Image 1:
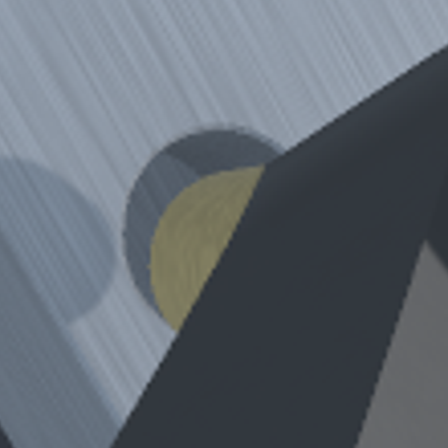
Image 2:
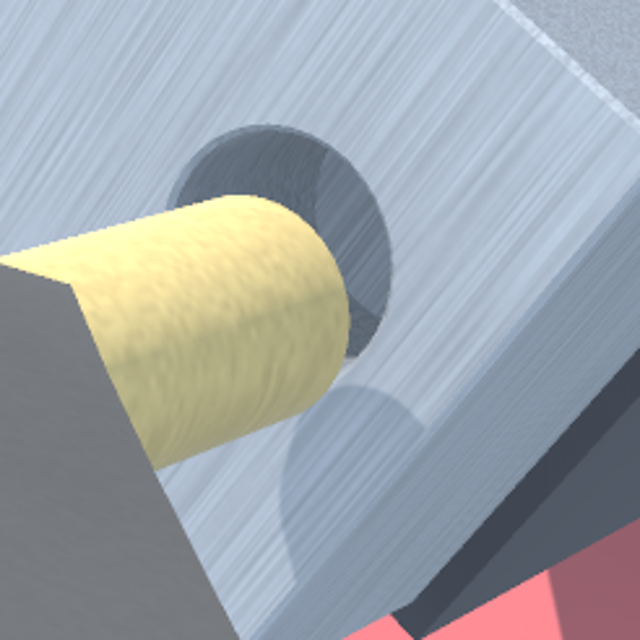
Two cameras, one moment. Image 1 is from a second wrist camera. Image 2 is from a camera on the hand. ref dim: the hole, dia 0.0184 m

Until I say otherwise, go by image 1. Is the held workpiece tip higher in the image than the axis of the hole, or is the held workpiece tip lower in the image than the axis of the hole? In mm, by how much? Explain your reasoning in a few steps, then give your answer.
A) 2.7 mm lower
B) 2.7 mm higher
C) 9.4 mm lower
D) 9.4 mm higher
Tip at x=228, y=265, hole at x=224, y=234
Gap along the axis ≈ 7.0 mm
Pushed straight in, it lands at x=195, y=267
Its miss has a component of 31.3 px toward the bottom of the picture
Scale that way ≈ 11.47 px/mm
Offset = 31.3 / 11.47 = 2.7 mm
Answer: A
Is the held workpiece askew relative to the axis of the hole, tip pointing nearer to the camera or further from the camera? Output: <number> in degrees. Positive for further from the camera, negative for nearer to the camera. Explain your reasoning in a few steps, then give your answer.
If it were straight, the held workpiece would be seen about 24° from end-on
It's seen about 24° from end-on
Its back end leans 24 - 24 = 0°
Answer: 0
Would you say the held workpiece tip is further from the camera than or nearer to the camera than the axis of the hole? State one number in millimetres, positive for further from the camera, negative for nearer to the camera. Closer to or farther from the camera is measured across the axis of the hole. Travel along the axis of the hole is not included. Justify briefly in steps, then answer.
Image 1: tip at x=228, y=265, hole at x=224, y=234
Image 2: tip at x=264, y=304, hole at x=273, y=259
Let g be the gap along the axis, d the offset away from image 1's camera, and s the offset downward in image 1
s ≈ 2.7 mm
In image 1 it looks 0.1 mm out along the axis: 0.41 g + 0.91 d - 0.02 s = 0.1
In image 2 it looks 1.5 mm out along the axis: 0.56 g + 0.07 d - 0.83 s = 1.5
Solving: g = 7.1 mm, d = -3.0 mm
Answer: -3.0
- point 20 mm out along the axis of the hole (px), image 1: x=326, y=224
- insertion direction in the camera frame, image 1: [-0.52, 0.07, 0.85]
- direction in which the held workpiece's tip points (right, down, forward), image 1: [-0.52, 0.07, 0.85]
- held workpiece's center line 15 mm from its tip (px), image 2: x=136, y=346
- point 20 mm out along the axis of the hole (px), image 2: x=107, y=311
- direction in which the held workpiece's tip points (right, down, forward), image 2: [0.67, -0.20, 0.72]
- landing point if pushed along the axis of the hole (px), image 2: x=318, y=286
